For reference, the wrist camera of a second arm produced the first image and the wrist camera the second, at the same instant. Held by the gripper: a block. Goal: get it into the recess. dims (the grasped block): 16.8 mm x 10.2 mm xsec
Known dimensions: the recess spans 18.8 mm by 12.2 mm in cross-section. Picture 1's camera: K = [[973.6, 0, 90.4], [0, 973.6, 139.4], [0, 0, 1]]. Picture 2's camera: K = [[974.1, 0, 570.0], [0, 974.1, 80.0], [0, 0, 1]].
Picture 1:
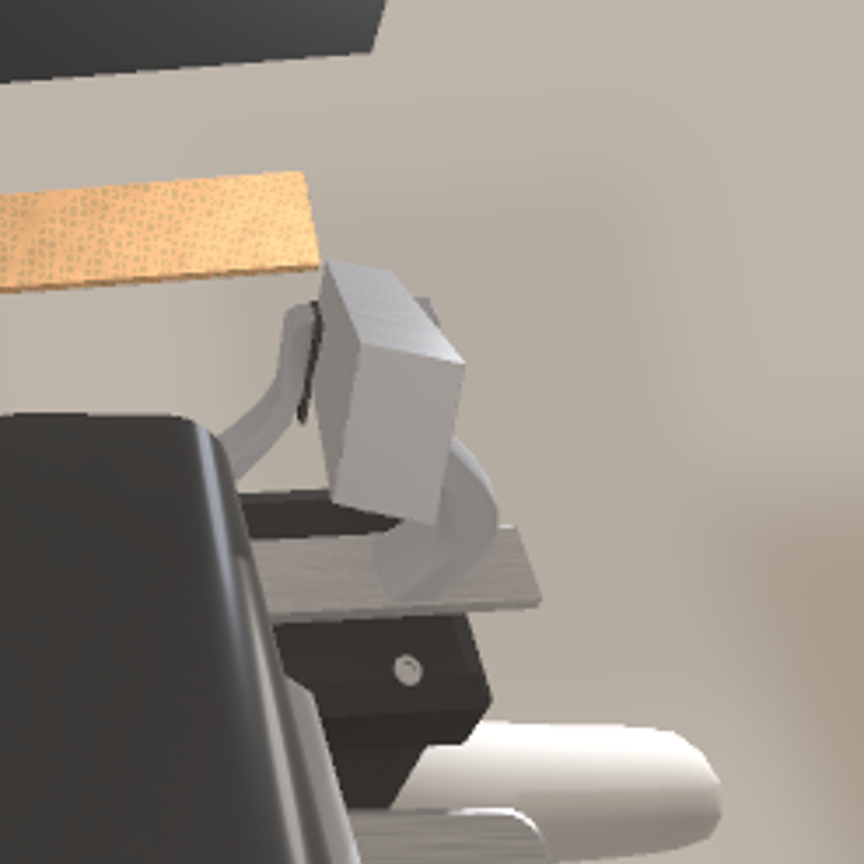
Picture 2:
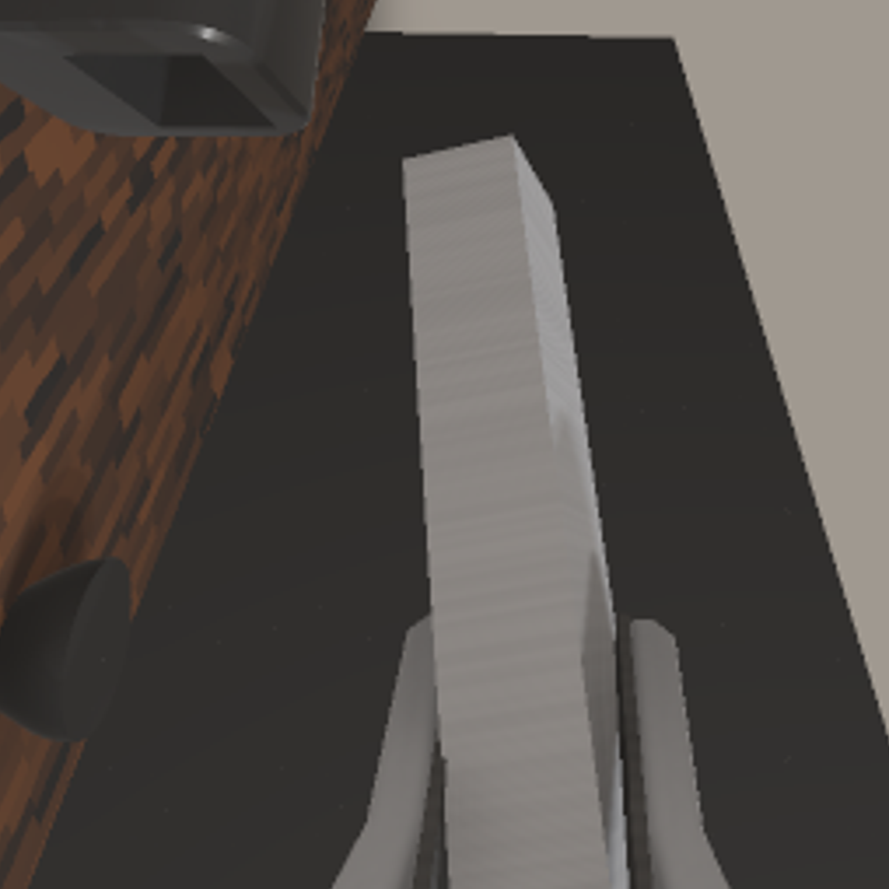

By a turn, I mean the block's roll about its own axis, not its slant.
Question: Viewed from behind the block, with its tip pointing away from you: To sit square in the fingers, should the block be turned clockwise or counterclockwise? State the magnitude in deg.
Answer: 13 deg clockwise

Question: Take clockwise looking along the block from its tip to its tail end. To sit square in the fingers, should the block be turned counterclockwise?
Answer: yes

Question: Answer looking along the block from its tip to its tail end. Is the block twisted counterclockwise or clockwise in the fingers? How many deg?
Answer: 13 deg clockwise
